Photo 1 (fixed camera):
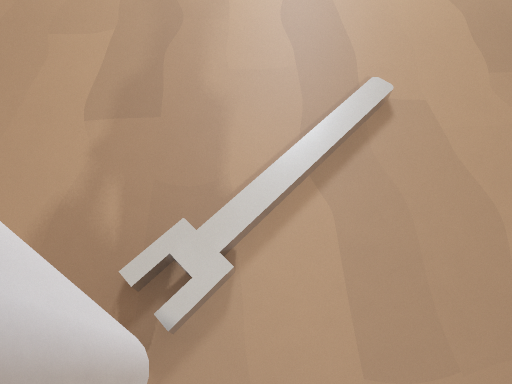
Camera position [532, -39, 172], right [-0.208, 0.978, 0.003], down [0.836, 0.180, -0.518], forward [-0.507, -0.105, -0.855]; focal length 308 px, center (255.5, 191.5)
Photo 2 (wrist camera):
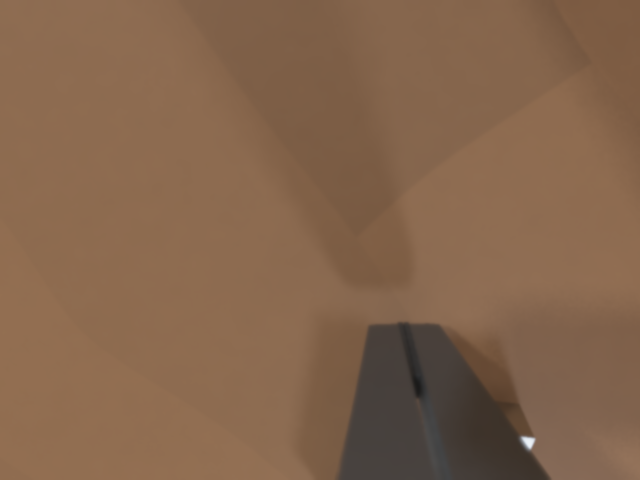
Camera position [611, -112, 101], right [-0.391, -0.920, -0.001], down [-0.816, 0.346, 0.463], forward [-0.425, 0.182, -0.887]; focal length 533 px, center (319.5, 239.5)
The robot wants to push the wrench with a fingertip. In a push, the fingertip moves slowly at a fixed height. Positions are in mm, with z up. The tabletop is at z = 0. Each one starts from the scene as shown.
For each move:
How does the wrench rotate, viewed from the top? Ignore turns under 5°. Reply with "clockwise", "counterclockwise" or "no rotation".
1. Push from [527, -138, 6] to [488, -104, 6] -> no rotation
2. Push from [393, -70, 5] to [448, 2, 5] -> clockwise
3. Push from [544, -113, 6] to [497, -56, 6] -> counterclockwise
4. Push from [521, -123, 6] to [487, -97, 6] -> no rotation
